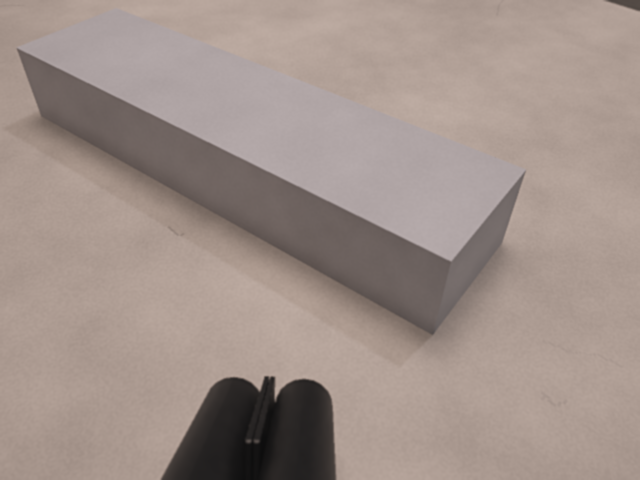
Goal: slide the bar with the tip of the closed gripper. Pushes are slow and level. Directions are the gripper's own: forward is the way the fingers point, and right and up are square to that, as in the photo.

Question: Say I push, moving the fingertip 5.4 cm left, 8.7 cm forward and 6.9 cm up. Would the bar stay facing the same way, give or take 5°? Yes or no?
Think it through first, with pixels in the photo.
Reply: The push goes from (269, 422) to (140, 126).
In the photo, it goes mostly up.
The center of mass is at (242, 138). Projected to the push's height, it's at (242, 144).
The push's line passes left of the center of mass.
Pushing up, left of the center of mass, turns it clockwise.
Answer: No
